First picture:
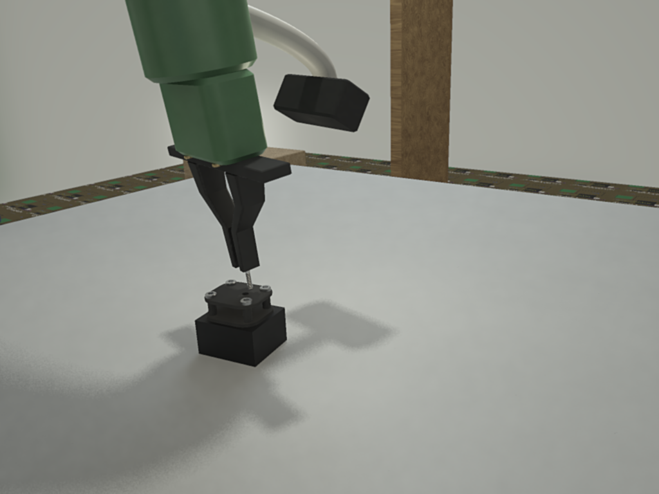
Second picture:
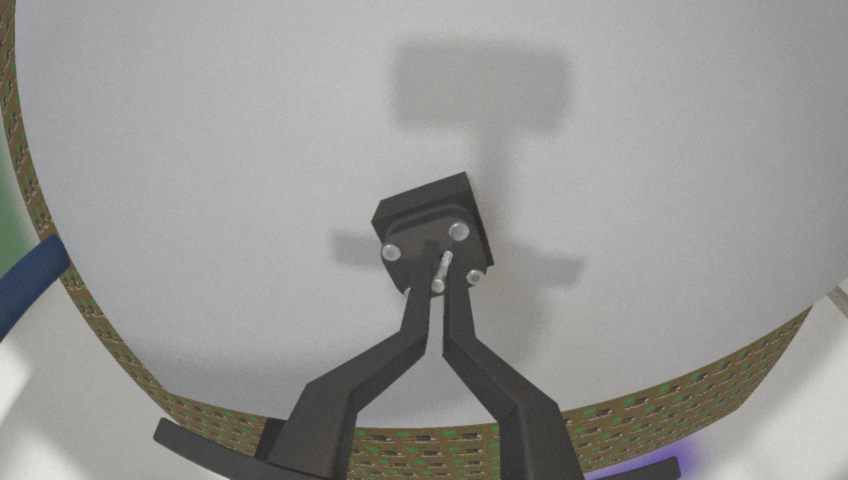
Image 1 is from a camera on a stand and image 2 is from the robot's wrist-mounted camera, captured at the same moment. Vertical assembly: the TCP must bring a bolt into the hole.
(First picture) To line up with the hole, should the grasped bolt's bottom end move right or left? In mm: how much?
3 mm left
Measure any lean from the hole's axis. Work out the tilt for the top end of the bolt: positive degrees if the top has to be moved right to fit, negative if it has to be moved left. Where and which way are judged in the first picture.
+5°
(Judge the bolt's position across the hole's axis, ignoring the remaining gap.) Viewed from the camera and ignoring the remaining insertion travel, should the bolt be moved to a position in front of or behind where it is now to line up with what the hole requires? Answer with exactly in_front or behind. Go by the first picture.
in_front
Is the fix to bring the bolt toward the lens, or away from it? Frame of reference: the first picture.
Toward the lens, 1 mm.
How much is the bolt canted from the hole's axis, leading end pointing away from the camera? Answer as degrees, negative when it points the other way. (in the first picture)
-10
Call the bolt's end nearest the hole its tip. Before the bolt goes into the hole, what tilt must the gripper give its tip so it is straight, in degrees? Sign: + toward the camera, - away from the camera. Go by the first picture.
-10°
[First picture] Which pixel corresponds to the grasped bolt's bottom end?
(250, 288)
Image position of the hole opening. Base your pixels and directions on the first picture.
(245, 293)
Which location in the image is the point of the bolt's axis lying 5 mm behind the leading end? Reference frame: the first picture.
(249, 280)
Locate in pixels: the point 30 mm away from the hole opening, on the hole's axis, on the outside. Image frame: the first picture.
(240, 244)
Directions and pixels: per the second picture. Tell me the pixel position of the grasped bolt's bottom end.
(448, 254)
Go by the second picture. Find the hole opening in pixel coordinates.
(445, 258)
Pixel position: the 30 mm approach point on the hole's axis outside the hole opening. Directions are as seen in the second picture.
(446, 318)
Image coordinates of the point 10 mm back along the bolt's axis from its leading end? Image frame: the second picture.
(442, 270)
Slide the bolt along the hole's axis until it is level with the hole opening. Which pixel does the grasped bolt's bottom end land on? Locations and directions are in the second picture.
(448, 250)
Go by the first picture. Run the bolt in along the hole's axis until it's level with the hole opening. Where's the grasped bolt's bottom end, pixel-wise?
(250, 292)
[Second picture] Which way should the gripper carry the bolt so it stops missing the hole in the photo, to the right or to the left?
It should carry it to the left.
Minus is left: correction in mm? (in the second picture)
-1 mm
